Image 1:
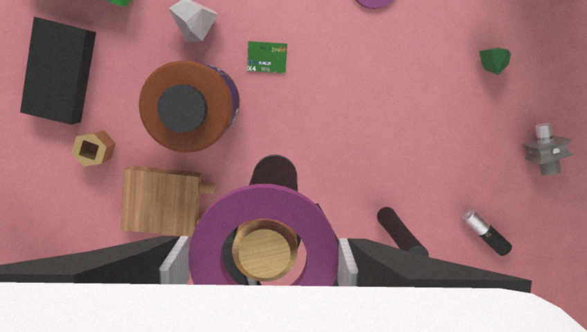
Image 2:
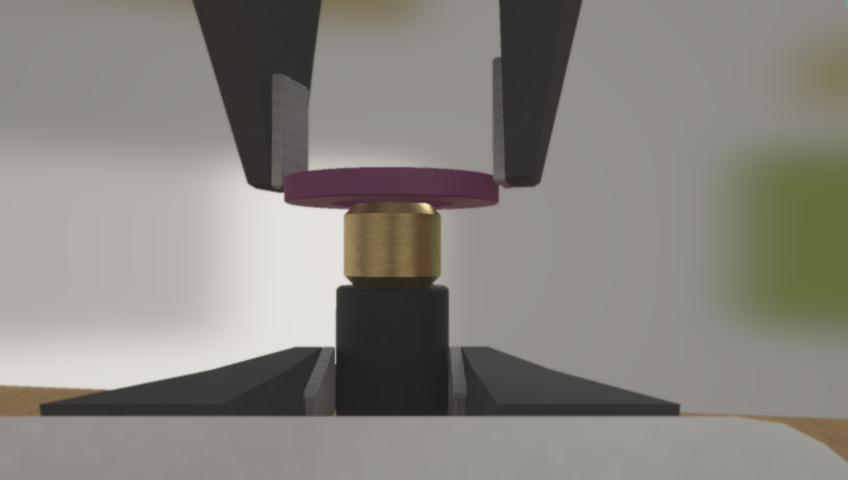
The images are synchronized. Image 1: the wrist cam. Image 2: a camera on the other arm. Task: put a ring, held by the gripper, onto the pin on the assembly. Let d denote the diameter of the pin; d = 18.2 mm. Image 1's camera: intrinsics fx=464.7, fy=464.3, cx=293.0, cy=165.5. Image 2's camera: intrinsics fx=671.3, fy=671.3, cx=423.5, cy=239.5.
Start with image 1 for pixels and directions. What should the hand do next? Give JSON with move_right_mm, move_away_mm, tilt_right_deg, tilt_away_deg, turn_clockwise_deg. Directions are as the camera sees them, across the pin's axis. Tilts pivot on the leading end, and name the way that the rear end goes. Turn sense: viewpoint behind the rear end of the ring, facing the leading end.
{"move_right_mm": 0.0, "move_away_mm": 0.0, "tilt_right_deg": 0, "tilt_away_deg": 0, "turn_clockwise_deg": 0}
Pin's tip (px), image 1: x=264, y=253
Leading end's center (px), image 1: x=264, y=254
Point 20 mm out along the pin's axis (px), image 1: x=260, y=286
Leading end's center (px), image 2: x=392, y=204
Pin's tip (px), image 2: x=392, y=204
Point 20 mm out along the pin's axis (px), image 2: x=392, y=98
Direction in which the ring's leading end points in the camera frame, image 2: [0.00, 1.00, -0.02]
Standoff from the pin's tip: 0.1 mm
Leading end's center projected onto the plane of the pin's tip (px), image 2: x=392, y=204
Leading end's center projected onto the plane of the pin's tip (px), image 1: x=264, y=253
